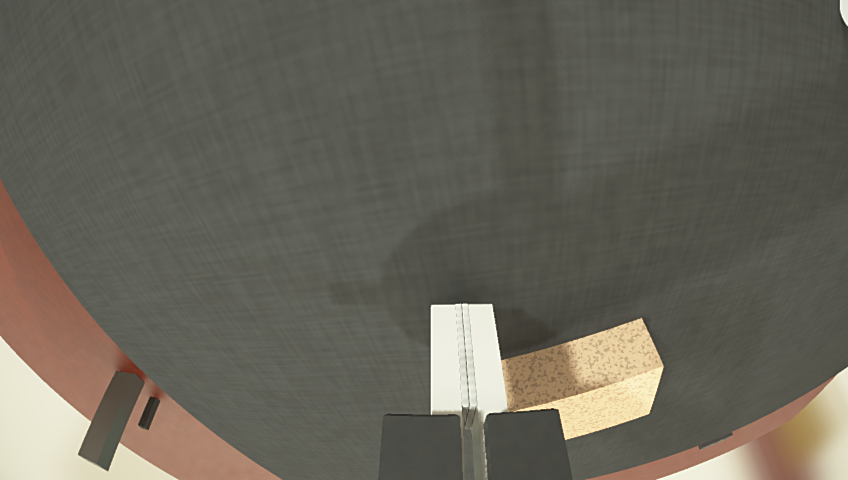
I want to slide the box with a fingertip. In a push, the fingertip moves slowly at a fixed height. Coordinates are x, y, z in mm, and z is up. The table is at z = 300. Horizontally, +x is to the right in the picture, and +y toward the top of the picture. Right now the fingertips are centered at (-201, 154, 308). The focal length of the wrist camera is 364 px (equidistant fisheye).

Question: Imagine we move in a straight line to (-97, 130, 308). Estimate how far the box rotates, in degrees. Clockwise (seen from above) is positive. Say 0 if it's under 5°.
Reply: 24

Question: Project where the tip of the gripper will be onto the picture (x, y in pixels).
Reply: (682, 342)

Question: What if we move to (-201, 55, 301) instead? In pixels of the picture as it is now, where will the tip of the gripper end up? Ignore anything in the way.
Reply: (445, 422)

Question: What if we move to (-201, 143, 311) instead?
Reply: (458, 345)

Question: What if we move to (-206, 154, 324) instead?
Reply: (444, 358)

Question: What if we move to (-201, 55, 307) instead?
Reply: (445, 433)
